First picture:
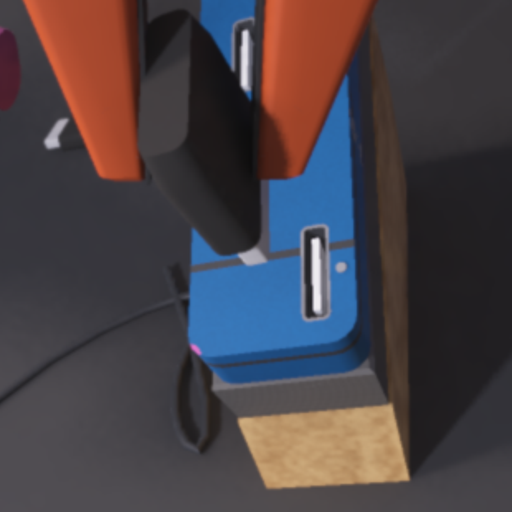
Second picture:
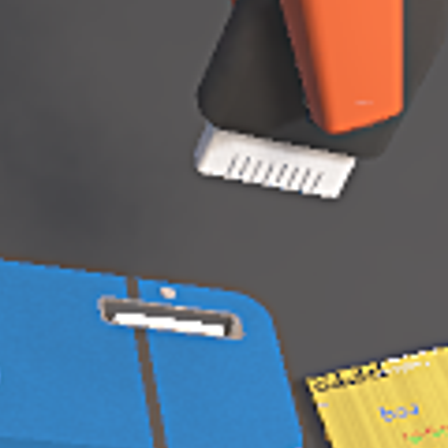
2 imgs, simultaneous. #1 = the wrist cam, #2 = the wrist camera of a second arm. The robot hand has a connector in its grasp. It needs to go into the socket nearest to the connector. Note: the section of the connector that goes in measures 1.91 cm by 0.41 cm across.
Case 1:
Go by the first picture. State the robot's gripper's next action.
Swing the connector's tail end 4.4° right, pivoting on its tip. Move the connector 4.1 mm right and 2.2 mm away from the camera. Then push it straight in.
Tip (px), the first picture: (257, 211)
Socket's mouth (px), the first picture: (315, 271)
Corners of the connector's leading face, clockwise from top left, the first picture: (246, 163), (269, 157), (270, 262), (245, 266)
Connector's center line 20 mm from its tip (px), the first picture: (206, 139)
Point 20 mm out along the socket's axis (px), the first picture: (288, 216)
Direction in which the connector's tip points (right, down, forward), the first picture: [0.43, 0.30, 0.85]
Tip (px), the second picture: (265, 175)
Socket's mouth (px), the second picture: (172, 318)
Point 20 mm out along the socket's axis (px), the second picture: (216, 206)
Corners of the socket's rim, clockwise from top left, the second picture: (101, 298), (236, 316), (241, 337), (105, 320)
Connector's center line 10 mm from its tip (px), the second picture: (294, 116)
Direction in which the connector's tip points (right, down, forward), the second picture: [-0.39, 0.68, 0.62]
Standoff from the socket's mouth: 28.2 mm
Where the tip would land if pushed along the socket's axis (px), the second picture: (199, 336)
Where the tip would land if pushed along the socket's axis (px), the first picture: (300, 290)
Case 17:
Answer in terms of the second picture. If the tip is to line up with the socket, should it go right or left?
Left
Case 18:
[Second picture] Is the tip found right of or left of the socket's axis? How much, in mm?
4.4 mm right
